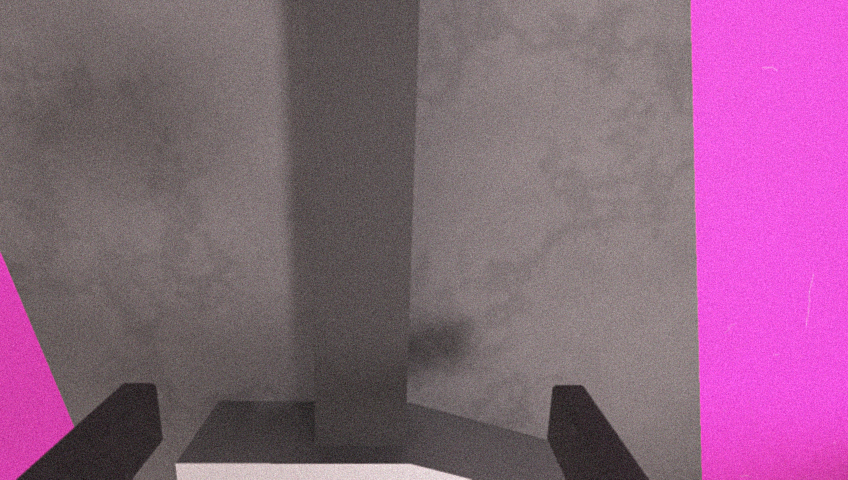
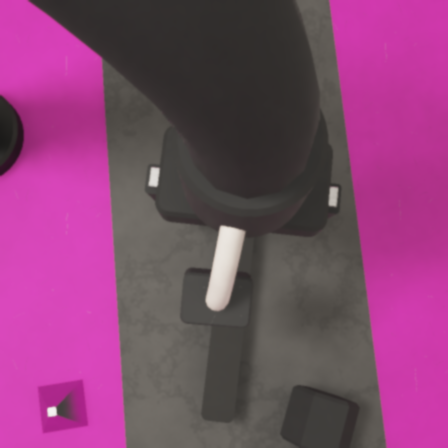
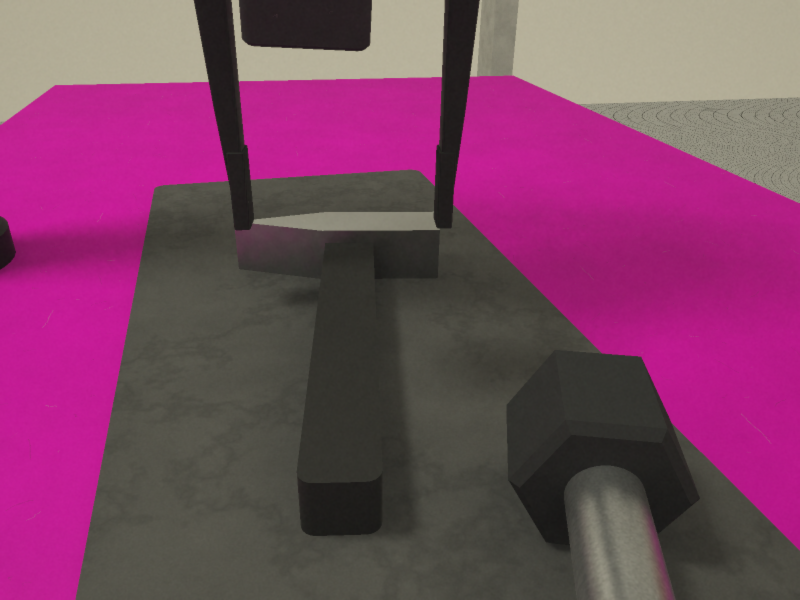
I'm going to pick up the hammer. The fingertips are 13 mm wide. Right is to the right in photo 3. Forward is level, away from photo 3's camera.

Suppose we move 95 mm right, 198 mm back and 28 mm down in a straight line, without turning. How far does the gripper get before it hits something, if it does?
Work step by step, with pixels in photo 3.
Path of the gripper's tip: [344, 223] to [635, 579]
Height above the table: 45 mm to 18 mm
After 141 mm, a finger hits the dumbbell at [630, 358].
Answer: About 141 mm
